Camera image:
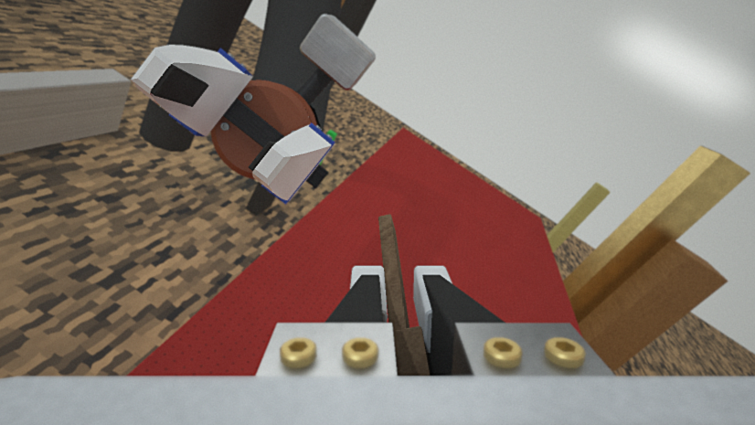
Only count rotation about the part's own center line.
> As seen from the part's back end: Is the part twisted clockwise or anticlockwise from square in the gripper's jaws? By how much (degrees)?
14° anticlockwise
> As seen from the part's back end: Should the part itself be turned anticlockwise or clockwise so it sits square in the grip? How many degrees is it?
14° clockwise
